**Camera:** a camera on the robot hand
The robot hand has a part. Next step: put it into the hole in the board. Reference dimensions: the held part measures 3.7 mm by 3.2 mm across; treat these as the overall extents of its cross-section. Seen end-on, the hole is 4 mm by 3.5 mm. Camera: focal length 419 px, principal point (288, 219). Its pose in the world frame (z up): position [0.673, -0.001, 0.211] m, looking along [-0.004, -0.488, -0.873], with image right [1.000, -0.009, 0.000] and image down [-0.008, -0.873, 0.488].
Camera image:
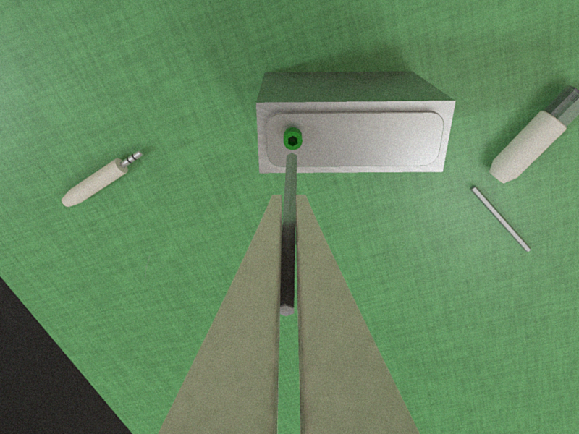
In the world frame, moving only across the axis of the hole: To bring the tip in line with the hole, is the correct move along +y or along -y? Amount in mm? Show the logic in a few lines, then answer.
Move right ≈ 0.4 mm, along [1.00, 0.02, 0.00]
Move farther from the camera ≈ 2.8 mm, along [0.02, -1.00, 0.00]
y: 0.4 × 0.02 + 2.8 × -1.0 = -2.8 mm
=> -y, 2.8 mm

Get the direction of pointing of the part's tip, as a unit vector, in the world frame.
[0.03, 0.16, -0.99]

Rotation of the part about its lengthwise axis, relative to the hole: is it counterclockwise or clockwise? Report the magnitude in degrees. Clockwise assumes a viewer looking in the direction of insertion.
Clockwise, 1°

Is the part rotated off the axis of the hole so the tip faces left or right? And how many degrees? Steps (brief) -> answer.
Tip at (291, 157)
50 mm back along its center line: (287, 278)
If it were straight, that would be at (293, 247)
The difference has a component of 7.1 px left
At about 4.9 px/mm, that's 7.1 / 4.9 = 1.4 mm
Its back end leans asin(1.4 / 50) = 2° that way, so its tip points right
=> Right, 2°

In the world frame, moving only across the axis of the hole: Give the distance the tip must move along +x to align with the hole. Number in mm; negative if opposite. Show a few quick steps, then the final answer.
Move right ≈ 0.4 mm, along [1.00, 0.02, 0.00]
Move farther from the camera ≈ 2.8 mm, along [0.02, -1.00, 0.00]
x: 0.4 × 1.0 + 2.8 × 0.02 = 0.5 mm
=> 0.5

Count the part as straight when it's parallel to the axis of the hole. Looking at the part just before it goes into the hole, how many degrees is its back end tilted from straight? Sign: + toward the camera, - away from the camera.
-9°

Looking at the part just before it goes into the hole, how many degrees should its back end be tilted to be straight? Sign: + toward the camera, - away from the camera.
+9°

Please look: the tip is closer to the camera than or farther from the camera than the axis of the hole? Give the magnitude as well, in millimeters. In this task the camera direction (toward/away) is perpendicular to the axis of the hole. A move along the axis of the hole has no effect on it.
Closer, 2.8 mm

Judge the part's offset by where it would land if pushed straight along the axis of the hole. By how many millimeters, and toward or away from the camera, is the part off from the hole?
2.8 mm toward the camera.
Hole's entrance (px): (292, 141)
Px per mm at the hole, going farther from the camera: 2.7
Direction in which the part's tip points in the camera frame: [0.03, -0.62, 0.78]
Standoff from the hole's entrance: 23.8 mm
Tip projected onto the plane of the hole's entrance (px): (291, 133)
